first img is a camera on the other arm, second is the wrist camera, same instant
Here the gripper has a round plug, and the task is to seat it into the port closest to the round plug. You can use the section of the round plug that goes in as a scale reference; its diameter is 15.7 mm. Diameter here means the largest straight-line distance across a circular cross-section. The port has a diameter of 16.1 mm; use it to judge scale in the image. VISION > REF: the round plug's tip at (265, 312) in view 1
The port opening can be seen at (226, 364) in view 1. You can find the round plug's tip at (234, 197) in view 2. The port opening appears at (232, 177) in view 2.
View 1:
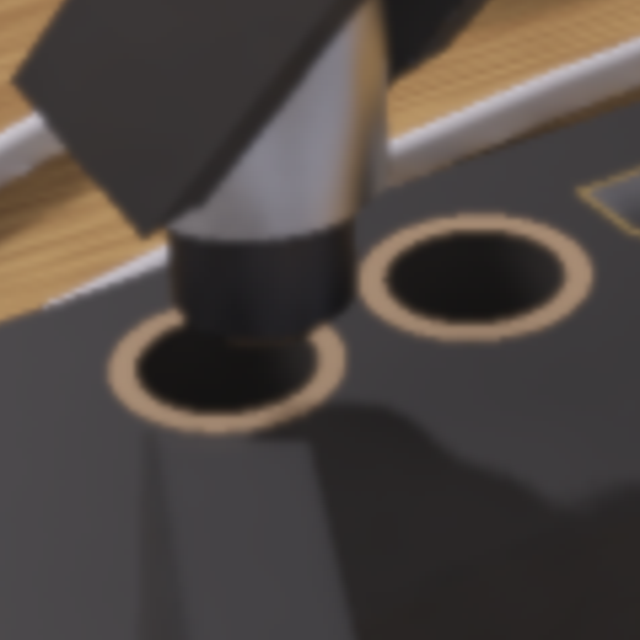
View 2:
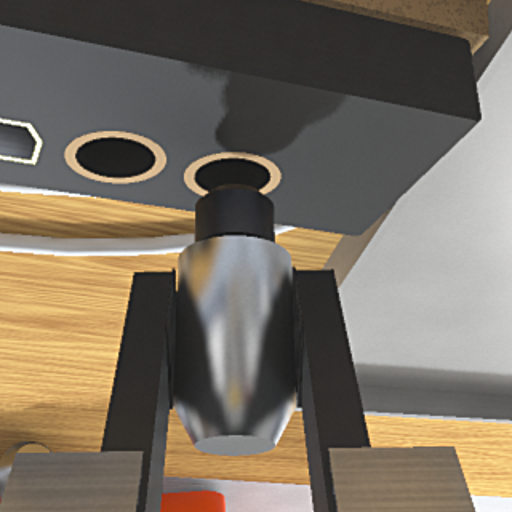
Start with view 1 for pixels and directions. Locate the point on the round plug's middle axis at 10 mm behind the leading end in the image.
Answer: (258, 211)
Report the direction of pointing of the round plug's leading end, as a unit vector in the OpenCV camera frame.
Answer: [0.10, 0.85, 0.51]
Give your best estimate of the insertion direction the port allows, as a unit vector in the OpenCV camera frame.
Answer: [0.11, 0.85, 0.51]
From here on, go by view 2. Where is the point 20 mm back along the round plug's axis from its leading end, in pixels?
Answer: (234, 289)
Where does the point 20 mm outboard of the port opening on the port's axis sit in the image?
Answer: (233, 264)
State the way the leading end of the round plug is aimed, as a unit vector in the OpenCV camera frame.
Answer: [-0.01, -0.88, 0.47]
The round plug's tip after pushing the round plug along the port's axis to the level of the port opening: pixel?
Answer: (234, 164)
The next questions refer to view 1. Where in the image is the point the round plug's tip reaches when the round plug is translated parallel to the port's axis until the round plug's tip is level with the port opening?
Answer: (270, 387)
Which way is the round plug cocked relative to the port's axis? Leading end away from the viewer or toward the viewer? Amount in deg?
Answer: 0 degrees
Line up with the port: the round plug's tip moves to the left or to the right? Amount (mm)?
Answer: 4 mm left
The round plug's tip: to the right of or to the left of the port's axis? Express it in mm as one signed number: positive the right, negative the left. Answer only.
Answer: 4
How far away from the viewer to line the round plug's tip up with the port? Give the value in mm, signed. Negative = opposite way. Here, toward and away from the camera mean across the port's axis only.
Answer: 4
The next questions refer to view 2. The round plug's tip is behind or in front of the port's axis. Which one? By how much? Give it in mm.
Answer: 5 mm in front
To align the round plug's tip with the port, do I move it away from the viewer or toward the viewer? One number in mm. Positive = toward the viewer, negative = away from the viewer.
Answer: -5
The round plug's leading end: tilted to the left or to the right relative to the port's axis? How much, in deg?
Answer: 1 degree right
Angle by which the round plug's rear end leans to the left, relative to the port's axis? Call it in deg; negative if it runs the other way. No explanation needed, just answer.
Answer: 1
